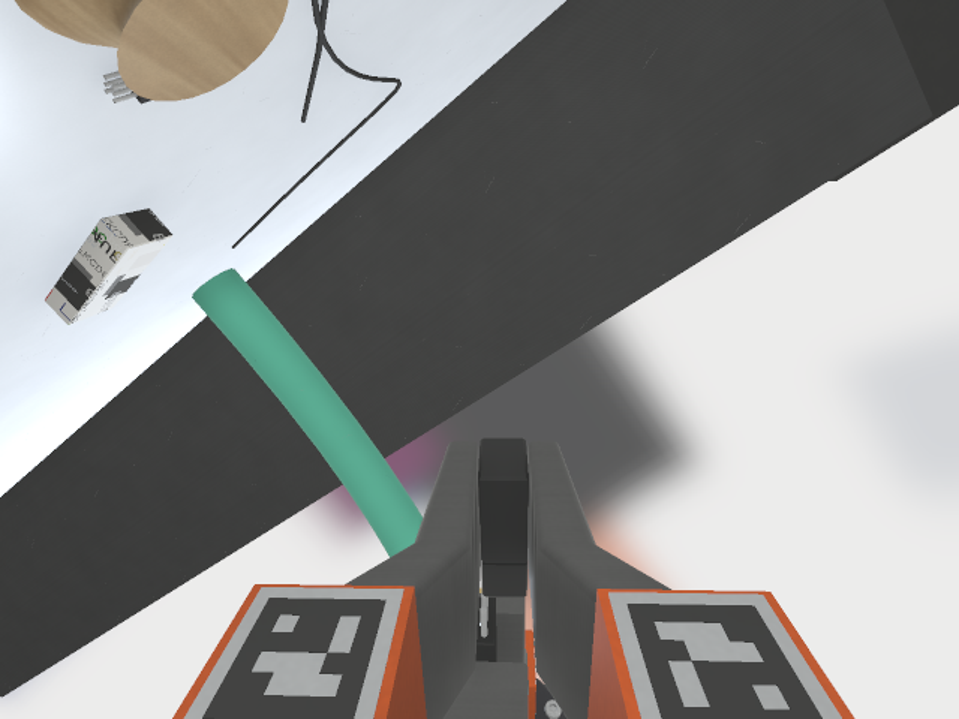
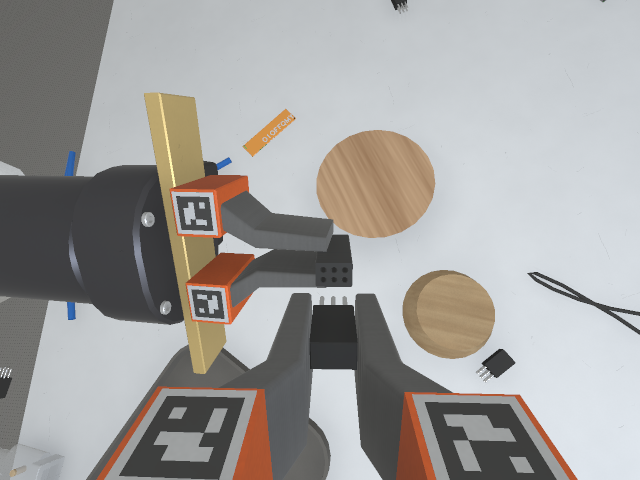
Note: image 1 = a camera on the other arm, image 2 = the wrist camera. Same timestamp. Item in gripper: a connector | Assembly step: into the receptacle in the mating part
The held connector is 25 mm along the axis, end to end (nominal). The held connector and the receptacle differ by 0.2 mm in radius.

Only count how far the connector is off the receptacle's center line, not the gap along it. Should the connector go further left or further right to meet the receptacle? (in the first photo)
right

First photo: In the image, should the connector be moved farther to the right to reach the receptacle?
Yes
